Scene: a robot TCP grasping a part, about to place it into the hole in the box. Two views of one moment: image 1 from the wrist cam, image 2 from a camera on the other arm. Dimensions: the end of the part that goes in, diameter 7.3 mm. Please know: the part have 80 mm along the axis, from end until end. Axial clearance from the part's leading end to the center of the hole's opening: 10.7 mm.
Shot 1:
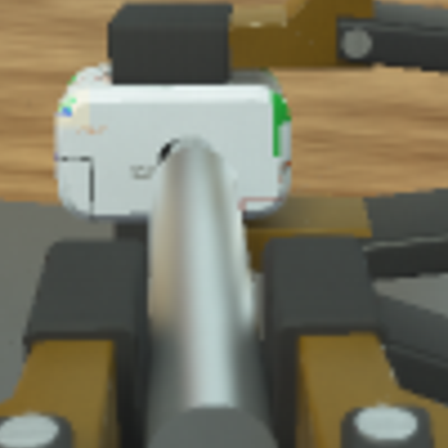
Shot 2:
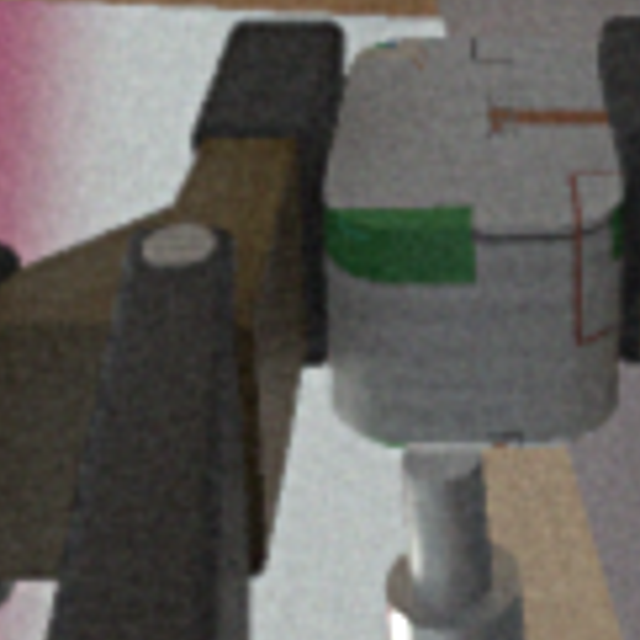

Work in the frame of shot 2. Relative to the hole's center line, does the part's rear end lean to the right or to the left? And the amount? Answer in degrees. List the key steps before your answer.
Tip at (440, 456)
10 mm back along its center line: (450, 558)
If it were straight, that would be at (442, 557)
The difference has a component of 8.5 px to the right
At about 11.37 px/mm, that's 8.5 / 11.37 = 0.7 mm
Its rear end leans asin(0.7 / 10) = 4° that way, so its tip points to the left
Answer: Right, 4°

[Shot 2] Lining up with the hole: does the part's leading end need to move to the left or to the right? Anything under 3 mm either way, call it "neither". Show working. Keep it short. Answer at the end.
Tip at (440, 456), hole at (483, 332)
Gap along the axis ≈ 10.7 mm
Pushed straight in, it lands at (439, 344)
Its miss has a component of 43.8 px to the left
Scale that way ≈ 11.7 px/mm
Offset = 43.8 / 11.7 = 3.7 mm
Answer: Right

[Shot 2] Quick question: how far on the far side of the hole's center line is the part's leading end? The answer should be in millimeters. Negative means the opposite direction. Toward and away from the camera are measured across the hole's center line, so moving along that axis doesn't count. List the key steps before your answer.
Shot 2: tip at (440, 456), hole at (483, 332)
Shot 1: tip at (192, 157), hole at (181, 161)
Let g be the gap along the axis, d the offset away from shot 2's camera, and s the offset to the right in shot 2
s ≈ -3.7 mm
In shot 2 it looks 10.0 mm out along the axis: 0.85 g - 0.52 d - 0.01 s = 10.0
In shot 1 it looks 1.6 mm across the axis (right is positive): -1.0 d + 0.01 s = 1.6
Solving: g = 10.7 mm, d = -1.6 mm
Answer: -1.6

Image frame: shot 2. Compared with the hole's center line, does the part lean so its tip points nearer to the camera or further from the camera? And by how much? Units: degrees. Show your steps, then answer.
Tip at (440, 456)
10 mm back along its center line: (450, 558)
If it were straight, that would be at (442, 557)
The difference has a component of 1.2 px nearer to the camera
At about 8.02 px/mm, that's 1.2 / 8.02 = 0.1 mm
Its rear end leans asin(0.1 / 10) = 1° that way, so its tip points further from the camera
Answer: Further, 1°

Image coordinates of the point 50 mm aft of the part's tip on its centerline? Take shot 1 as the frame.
(202, 309)

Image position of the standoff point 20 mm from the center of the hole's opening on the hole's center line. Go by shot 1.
(181, 200)

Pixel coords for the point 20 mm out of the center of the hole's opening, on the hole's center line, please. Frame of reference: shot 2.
(484, 536)

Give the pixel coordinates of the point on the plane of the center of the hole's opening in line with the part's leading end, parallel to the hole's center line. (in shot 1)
(191, 139)

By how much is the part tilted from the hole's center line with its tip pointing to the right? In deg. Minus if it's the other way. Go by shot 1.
-1
